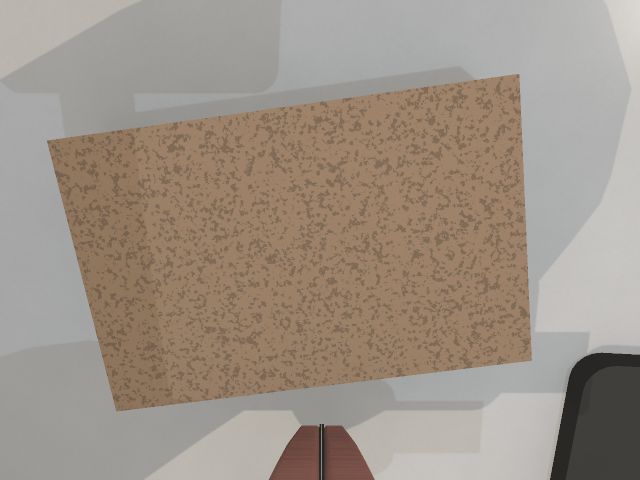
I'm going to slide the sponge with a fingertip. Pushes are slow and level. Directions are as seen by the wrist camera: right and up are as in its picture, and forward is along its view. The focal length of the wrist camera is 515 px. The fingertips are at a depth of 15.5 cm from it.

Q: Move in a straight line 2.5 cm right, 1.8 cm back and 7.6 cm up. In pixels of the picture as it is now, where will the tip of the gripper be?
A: (418, 183)

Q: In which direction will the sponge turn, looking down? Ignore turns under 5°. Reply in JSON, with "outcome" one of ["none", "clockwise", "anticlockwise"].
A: {"outcome": "anticlockwise"}

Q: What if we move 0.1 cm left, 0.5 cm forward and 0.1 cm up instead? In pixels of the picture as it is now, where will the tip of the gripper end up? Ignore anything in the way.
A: (317, 432)

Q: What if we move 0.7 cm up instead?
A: (322, 417)

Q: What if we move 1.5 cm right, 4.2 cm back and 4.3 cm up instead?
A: (390, 320)
